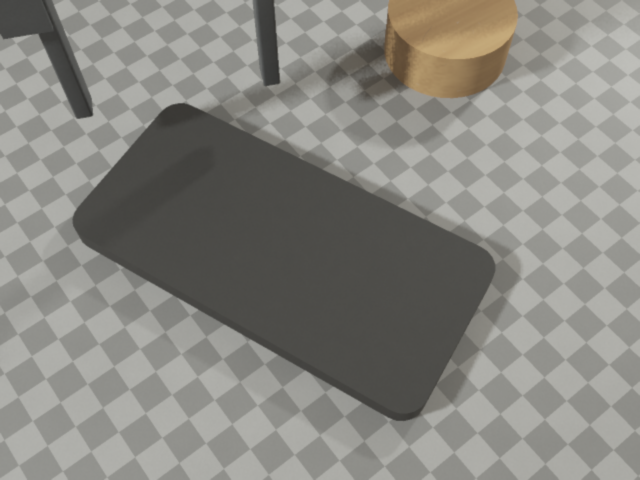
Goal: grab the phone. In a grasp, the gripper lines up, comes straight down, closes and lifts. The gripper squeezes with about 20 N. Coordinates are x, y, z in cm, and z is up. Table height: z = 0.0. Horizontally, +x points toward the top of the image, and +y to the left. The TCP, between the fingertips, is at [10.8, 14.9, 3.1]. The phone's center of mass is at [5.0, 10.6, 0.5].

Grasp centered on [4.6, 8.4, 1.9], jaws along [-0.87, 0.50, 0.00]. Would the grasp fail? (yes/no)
yes
